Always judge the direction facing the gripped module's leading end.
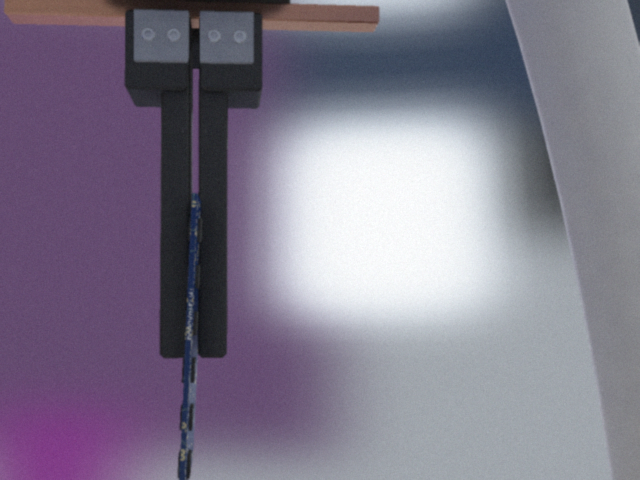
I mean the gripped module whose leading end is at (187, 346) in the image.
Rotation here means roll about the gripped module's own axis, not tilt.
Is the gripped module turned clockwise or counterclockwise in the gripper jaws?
clockwise

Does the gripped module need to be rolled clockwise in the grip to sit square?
no
